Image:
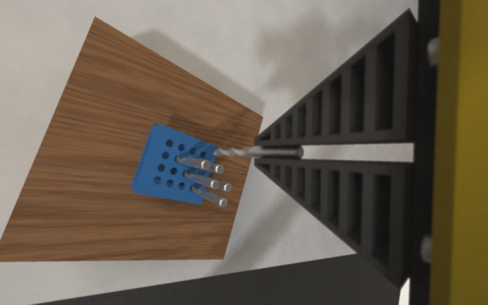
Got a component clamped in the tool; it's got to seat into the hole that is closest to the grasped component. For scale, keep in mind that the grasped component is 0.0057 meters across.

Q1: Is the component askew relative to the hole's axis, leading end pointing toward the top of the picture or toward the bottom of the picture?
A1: Down
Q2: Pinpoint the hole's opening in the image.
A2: (193, 151)
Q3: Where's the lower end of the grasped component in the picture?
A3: (216, 152)
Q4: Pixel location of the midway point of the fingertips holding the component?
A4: (260, 152)
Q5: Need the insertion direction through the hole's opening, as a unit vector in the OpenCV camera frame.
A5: [-0.60, -0.07, 0.80]
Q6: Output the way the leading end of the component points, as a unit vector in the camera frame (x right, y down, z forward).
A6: [-0.62, -0.03, 0.78]
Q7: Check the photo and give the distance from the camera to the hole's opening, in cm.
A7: 16.8 cm
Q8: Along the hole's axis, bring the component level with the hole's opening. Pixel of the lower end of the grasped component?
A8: (193, 150)
